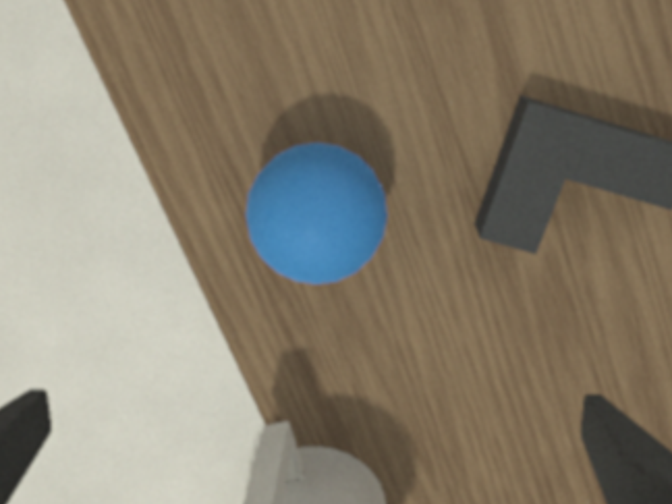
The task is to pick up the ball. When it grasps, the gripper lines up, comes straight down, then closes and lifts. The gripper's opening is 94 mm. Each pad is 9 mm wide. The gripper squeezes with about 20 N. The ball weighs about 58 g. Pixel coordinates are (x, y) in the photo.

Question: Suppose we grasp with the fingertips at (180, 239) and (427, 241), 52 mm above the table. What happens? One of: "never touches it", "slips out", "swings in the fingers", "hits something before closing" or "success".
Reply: slips out
